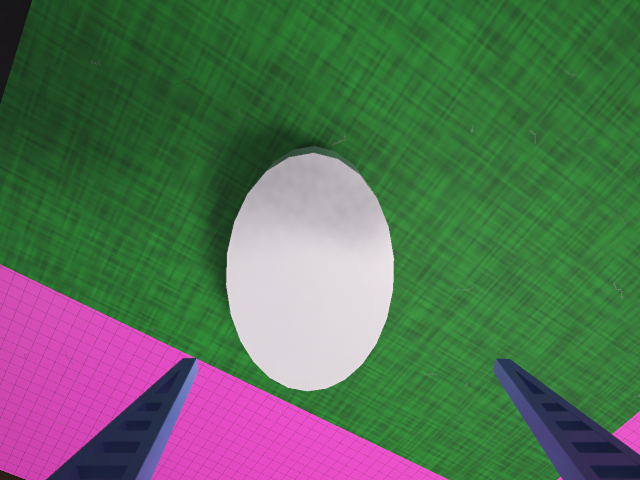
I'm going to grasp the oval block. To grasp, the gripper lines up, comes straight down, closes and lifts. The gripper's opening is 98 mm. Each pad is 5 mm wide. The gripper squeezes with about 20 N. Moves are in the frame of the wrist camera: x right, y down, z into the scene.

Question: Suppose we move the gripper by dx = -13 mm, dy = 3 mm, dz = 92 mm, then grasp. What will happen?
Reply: It's held firmly, and lifts cleanly.

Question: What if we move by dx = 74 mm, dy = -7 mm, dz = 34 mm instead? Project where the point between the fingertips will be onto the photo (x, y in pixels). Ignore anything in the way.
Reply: (515, 320)

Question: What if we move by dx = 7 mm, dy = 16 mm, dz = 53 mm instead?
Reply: (353, 359)
